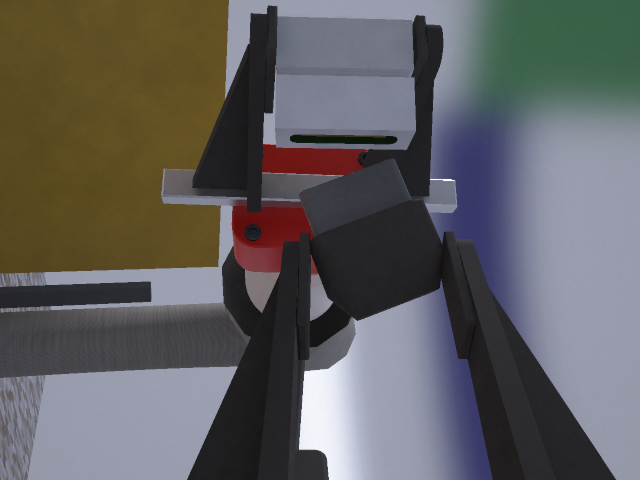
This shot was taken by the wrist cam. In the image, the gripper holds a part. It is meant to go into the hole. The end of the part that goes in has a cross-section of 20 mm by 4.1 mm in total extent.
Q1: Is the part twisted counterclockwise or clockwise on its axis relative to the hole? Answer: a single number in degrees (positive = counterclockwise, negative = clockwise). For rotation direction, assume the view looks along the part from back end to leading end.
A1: 3
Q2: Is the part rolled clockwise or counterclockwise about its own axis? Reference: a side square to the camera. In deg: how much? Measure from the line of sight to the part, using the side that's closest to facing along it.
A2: Clockwise, 8°
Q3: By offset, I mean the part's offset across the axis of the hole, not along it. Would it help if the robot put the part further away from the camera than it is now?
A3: No
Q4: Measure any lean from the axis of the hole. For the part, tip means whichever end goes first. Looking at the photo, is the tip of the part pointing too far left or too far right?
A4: It's pointing too far left.
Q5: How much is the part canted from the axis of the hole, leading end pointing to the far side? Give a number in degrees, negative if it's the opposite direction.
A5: -2
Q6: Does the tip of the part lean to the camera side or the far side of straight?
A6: It leans to the camera side, by 2°.
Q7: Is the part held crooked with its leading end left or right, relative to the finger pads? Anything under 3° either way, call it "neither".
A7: Left
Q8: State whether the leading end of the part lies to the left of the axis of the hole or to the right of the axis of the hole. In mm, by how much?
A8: Right, 0.5 mm
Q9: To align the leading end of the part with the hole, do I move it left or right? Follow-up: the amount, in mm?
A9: Left, 0.5 mm
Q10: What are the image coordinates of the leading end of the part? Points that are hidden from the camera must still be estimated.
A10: [346, 177]
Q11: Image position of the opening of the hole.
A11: [343, 139]
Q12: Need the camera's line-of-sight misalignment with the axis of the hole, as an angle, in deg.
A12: 68°
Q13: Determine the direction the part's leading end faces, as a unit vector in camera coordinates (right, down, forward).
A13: [-0.36, -0.92, 0.18]
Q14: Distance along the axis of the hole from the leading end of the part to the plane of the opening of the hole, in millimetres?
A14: 5.5 mm
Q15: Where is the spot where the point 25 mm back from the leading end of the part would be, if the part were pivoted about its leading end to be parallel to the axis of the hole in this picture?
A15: [347, 305]
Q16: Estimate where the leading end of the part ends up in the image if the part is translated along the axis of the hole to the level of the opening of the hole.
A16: [346, 150]
